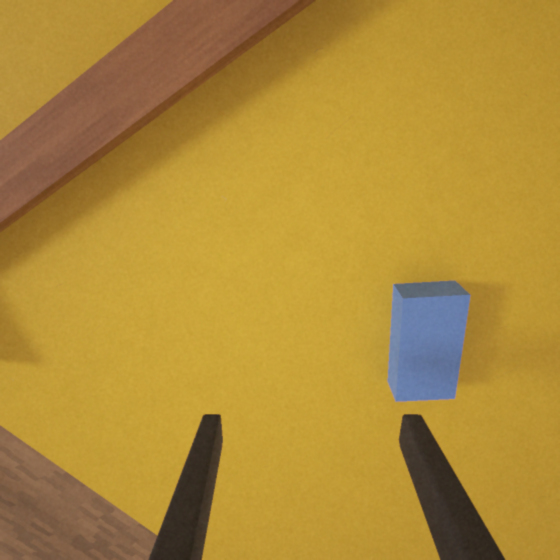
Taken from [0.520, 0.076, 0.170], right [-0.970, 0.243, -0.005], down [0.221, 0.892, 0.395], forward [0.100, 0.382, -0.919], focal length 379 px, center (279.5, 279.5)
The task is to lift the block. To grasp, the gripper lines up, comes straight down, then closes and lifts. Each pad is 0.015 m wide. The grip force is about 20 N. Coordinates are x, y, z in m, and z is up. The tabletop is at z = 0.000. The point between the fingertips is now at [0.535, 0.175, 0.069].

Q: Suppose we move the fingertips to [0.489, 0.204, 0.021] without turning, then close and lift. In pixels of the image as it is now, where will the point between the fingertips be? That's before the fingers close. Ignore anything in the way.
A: [408, 380]

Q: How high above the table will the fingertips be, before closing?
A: 0.021 m

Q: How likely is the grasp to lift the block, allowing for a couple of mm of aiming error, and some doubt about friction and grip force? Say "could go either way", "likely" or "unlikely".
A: unlikely
